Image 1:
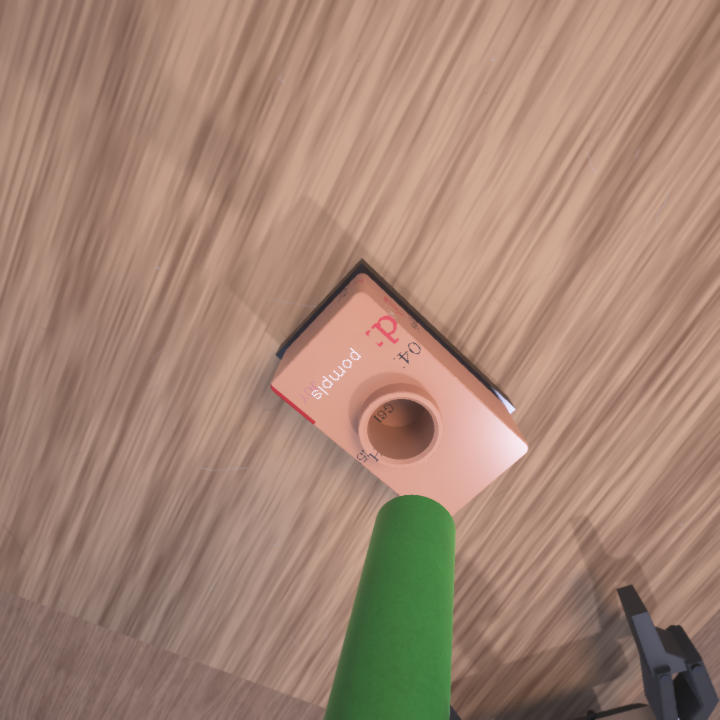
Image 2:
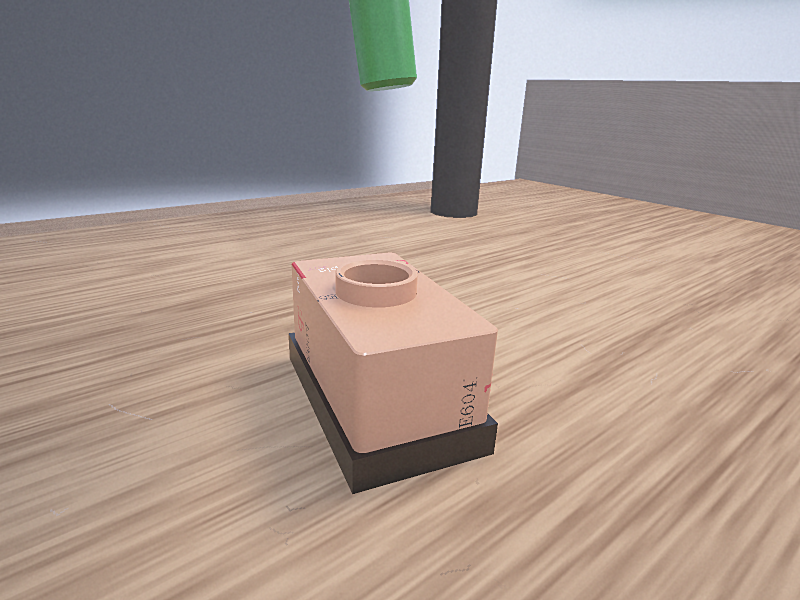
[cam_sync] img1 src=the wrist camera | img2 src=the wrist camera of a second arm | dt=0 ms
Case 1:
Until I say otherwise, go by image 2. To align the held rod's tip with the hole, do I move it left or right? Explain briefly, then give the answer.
Leading end at (389, 87), hole at (376, 271)
Gap along the axis ≈ 65.0 mm
Pushed straight in, it lands at (384, 265)
Its miss has a component of 7.7 px right
Scale that way ≈ 2.56 px/mm
Offset = 7.7 / 2.56 = 3.0 mm
=> Left
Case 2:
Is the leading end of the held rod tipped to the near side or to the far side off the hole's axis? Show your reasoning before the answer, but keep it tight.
If it were straight, the held rod would be seen about 90° from end-on
It's seen about 94° from end-on
Its rear end leans 94 - 90 = 4° to the far side, so its leading end points to the near side
=> Near side
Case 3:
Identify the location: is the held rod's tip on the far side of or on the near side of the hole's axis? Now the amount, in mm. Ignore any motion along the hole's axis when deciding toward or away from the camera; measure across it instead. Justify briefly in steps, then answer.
Image 2: leading end at (389, 87), hole at (376, 271)
Image 1: leading end at (415, 524), hole at (401, 431)
Let g be the gap along the axis, d the offset away from image 2's camera, and s the offset to the right in image 2
s ≈ 3.0 mm
In image 2 it looks 63.7 mm out along the axis: 0.94 g + 0.33 d = 63.7
In image 1 it looks 23.0 mm out along the axis: 0.46 g - 0.85 d - 0.26 s = 23.0
Solving: g = 65.2 mm, d = 7.3 mm
=> 7.3 mm to the far side
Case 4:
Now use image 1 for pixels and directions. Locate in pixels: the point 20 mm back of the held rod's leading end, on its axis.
(407, 582)
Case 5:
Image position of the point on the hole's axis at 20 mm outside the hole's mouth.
(404, 459)
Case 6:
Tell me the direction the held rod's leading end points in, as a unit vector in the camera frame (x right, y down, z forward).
[0.16, -0.34, 0.93]
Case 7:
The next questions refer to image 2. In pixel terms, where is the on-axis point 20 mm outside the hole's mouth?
(377, 219)
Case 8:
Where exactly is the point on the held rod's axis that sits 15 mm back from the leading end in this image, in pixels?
(383, 40)
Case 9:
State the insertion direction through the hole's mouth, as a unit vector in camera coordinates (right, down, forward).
[-0.04, 0.92, 0.38]
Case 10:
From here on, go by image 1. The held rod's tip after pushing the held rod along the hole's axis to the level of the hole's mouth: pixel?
(400, 412)
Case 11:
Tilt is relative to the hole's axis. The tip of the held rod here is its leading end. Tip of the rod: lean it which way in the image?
Left
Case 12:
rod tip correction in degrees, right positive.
-10
